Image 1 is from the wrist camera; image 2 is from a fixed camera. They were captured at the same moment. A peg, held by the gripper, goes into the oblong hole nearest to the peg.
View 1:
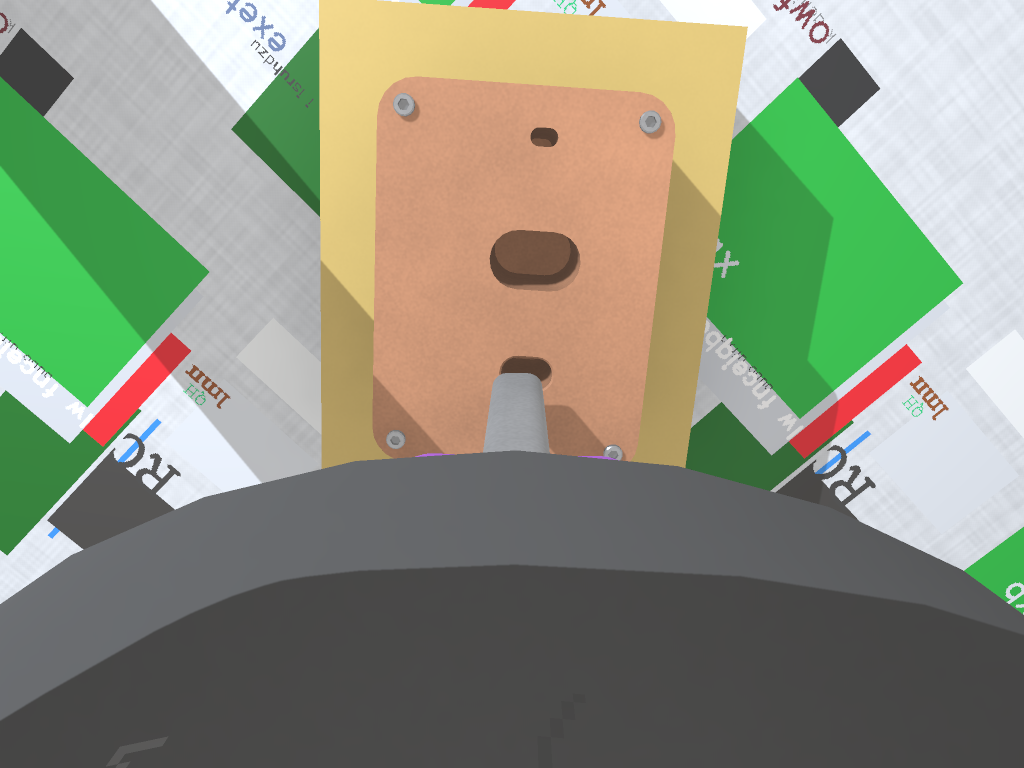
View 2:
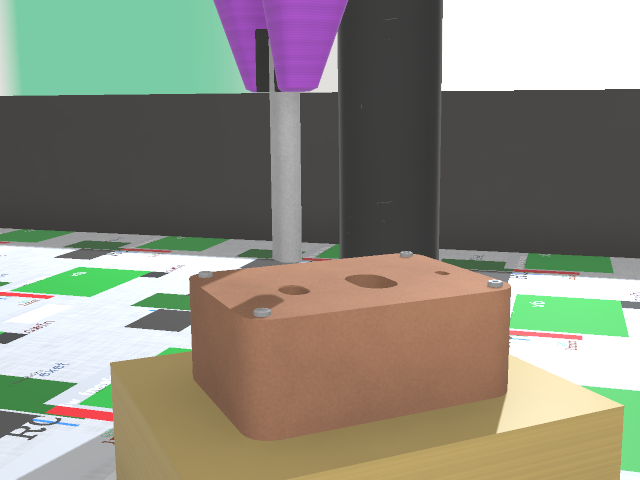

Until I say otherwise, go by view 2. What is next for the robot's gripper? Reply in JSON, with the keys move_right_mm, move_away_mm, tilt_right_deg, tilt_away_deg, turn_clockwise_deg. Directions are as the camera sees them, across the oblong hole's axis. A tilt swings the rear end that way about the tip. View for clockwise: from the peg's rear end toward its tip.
{"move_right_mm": 1.6, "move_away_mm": -1.5, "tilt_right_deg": 0, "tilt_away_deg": 0, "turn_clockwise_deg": 3}
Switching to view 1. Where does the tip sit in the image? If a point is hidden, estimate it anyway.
(517, 387)
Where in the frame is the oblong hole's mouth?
(526, 374)
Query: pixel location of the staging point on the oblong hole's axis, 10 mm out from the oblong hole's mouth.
(526, 386)
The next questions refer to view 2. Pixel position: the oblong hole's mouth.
(293, 289)
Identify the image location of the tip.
(287, 260)
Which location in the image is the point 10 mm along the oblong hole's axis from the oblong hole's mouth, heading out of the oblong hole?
(292, 255)
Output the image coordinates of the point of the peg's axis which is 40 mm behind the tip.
(285, 117)
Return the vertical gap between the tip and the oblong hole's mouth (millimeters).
8.2 mm
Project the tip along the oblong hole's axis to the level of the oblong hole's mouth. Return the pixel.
(287, 288)
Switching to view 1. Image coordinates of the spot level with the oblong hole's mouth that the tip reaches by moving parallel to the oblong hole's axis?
(517, 377)
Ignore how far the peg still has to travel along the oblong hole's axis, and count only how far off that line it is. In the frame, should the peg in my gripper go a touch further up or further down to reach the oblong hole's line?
up
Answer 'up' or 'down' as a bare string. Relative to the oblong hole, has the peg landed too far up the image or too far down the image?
down
